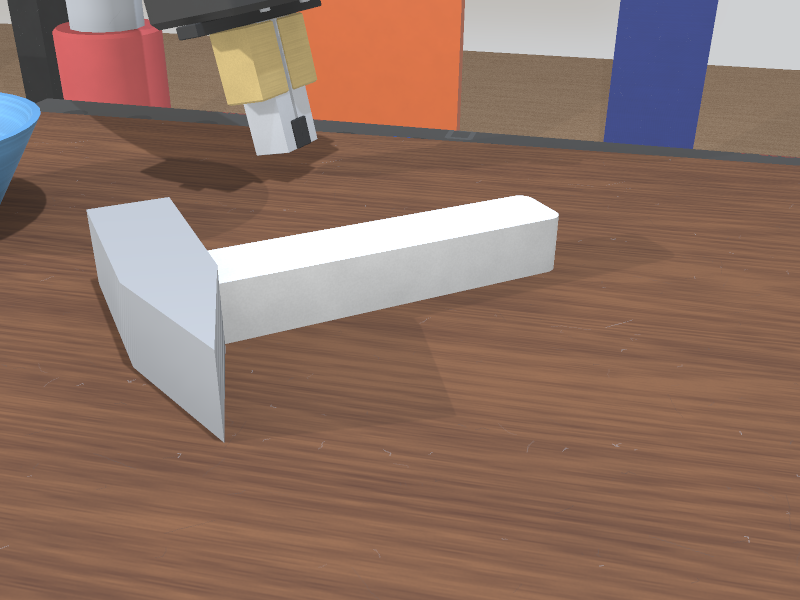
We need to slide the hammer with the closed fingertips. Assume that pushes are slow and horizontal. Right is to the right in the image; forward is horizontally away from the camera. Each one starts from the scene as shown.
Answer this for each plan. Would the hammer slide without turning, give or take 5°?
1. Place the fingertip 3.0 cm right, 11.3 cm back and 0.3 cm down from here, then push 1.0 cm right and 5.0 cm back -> No
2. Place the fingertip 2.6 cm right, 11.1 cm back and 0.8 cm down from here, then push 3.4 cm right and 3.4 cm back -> No
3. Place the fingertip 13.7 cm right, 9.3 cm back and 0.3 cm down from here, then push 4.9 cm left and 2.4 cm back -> Yes
